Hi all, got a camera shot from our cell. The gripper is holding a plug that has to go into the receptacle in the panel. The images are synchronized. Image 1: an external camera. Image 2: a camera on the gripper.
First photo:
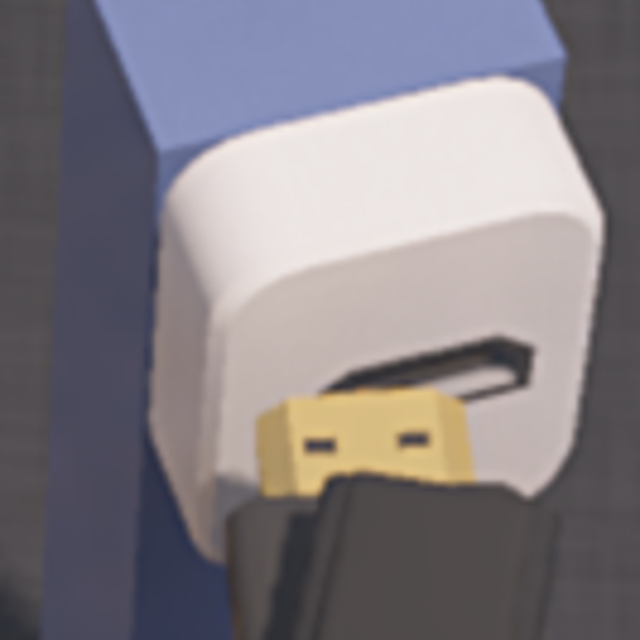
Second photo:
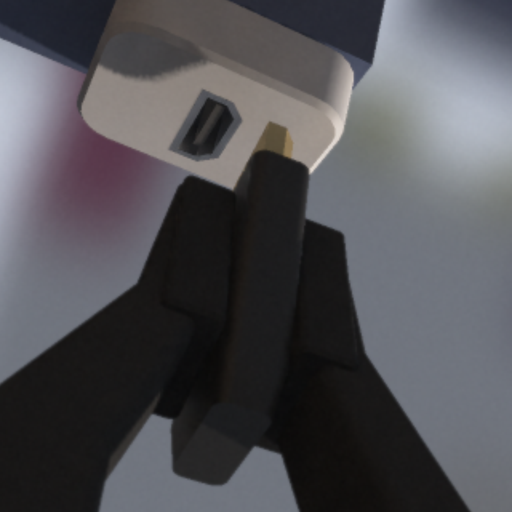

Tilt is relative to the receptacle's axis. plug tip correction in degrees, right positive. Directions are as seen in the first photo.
-12
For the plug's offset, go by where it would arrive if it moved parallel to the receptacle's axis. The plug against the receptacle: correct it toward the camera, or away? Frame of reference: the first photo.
away
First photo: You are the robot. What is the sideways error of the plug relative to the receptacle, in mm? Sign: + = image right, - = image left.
-4.5 mm
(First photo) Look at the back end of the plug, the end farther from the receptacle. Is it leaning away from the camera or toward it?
Toward it
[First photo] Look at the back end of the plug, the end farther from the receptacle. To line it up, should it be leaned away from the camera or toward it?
Away
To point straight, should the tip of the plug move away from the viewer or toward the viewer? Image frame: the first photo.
toward
